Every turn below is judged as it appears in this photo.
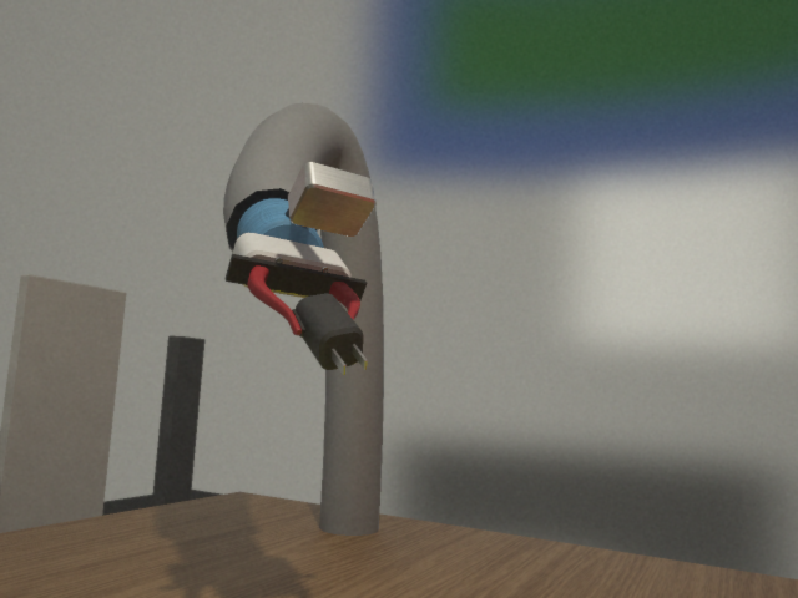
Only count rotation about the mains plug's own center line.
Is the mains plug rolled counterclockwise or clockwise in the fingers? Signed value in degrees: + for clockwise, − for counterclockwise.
-18
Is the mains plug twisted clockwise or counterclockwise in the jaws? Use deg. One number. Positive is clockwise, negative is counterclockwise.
-18
